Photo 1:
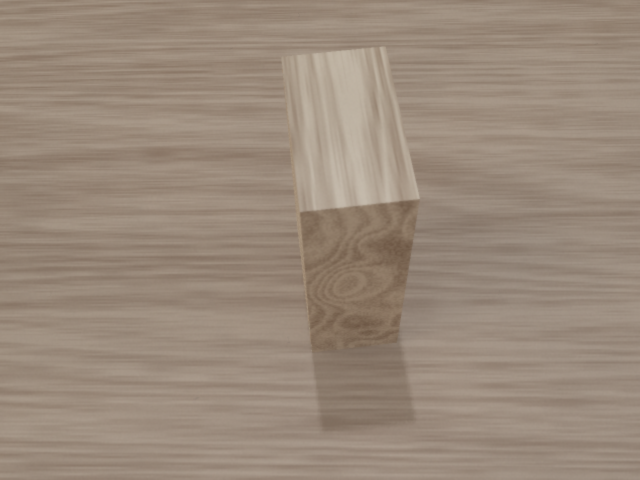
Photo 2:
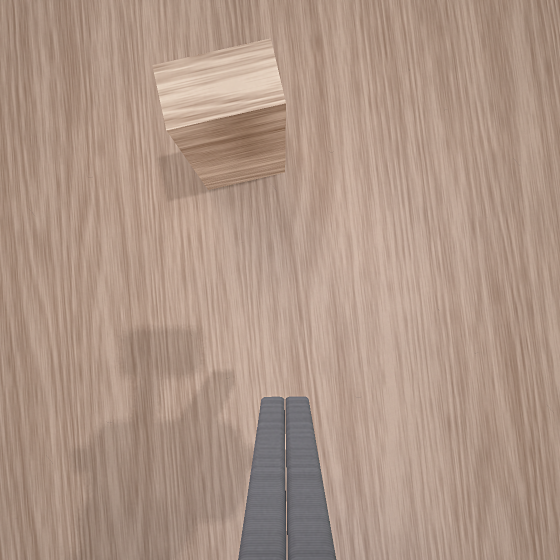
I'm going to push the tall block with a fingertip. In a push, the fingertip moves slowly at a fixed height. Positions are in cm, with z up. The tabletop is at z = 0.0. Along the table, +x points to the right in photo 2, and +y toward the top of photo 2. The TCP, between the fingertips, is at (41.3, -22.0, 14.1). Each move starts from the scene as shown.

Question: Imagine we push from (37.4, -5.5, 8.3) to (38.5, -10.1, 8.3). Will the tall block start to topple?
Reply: Yes.

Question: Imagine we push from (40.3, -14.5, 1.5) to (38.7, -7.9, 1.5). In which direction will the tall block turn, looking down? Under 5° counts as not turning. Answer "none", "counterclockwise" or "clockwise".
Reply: counterclockwise

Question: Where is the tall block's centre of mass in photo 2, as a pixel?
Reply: (232, 130)
